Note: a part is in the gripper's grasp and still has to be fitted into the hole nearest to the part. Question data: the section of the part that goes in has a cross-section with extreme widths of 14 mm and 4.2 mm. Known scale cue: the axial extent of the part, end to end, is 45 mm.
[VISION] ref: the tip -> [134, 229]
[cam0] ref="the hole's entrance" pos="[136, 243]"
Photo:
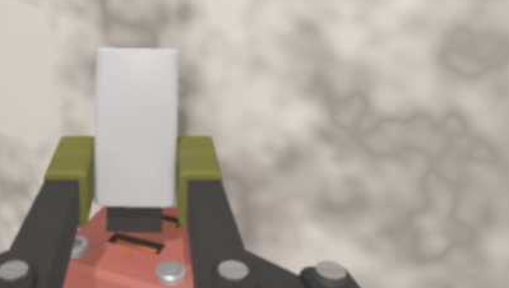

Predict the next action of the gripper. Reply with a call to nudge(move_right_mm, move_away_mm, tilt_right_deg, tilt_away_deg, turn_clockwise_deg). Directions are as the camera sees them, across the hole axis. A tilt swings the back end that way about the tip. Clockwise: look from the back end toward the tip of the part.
nudge(0.4, 1.0, -1, -8, 24)
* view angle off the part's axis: 68°
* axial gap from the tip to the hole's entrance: 4.4 mm
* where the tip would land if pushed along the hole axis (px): [134, 245]
